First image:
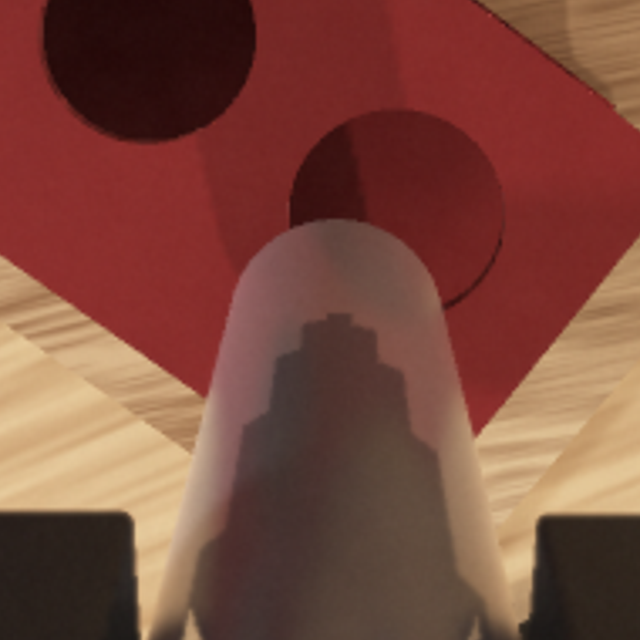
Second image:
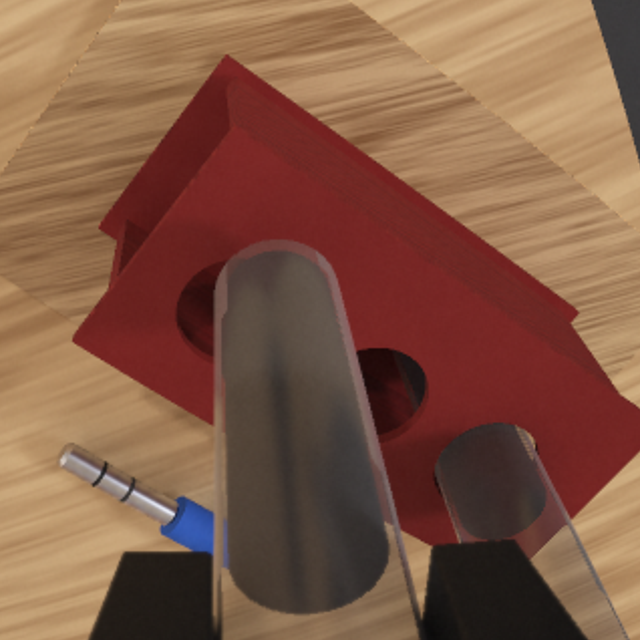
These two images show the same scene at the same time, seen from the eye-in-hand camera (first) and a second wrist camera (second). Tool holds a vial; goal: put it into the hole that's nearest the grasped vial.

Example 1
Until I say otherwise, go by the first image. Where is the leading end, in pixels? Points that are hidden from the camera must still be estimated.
(336, 320)
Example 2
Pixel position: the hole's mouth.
(396, 216)
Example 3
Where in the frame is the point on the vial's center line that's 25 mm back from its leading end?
(335, 413)
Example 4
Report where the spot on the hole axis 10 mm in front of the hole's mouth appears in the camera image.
(398, 240)
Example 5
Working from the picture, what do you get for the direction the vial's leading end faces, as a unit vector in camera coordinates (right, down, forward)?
[0.03, -0.35, 0.94]
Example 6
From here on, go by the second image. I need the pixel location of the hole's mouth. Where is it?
(238, 315)
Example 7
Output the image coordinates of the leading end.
(276, 293)
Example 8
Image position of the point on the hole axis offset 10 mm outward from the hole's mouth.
(241, 348)
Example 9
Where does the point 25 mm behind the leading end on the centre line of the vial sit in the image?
(288, 388)
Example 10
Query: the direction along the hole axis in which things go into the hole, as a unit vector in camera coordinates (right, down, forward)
[-0.04, -0.32, 0.95]
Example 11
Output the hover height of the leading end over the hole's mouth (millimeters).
7
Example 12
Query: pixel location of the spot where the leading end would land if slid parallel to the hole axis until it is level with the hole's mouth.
(272, 270)
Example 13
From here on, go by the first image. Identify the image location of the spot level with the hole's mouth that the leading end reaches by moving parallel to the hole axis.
(337, 298)
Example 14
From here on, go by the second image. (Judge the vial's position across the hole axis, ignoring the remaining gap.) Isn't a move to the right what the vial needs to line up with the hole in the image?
No
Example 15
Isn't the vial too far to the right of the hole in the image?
Yes
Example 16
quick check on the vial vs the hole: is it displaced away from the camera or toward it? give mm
toward the camera, 7 mm
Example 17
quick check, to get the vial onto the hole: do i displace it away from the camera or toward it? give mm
away from the camera, 7 mm
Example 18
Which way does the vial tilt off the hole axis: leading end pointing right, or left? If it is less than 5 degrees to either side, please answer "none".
none
